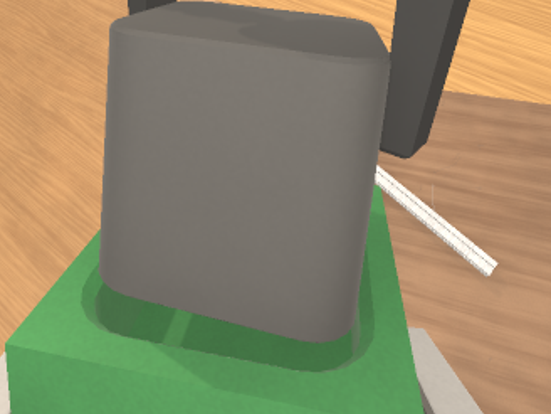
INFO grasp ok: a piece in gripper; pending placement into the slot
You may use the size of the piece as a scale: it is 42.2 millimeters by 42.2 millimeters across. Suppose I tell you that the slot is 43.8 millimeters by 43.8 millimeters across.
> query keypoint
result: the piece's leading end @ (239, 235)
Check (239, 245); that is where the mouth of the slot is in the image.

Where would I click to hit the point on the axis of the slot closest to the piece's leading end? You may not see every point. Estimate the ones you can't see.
(239, 235)
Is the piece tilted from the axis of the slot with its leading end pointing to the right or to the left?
left
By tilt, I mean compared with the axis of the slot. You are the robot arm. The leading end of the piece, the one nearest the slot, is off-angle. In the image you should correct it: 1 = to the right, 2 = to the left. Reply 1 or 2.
1
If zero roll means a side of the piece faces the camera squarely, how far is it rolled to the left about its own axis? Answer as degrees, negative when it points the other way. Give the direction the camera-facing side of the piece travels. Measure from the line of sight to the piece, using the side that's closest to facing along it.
8
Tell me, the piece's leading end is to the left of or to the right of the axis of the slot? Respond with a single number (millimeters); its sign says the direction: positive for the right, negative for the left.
0.0
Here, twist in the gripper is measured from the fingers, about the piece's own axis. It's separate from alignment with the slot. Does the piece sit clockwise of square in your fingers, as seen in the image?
No
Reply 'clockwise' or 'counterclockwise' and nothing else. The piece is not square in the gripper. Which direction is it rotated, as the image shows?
counterclockwise
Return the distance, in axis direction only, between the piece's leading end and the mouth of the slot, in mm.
2.1
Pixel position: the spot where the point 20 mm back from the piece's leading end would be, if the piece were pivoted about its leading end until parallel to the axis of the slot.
(239, 136)
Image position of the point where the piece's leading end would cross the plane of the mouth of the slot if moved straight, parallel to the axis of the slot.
(239, 245)
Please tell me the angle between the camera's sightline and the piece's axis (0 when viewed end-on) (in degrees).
56
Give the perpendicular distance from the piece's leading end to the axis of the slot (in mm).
0.1
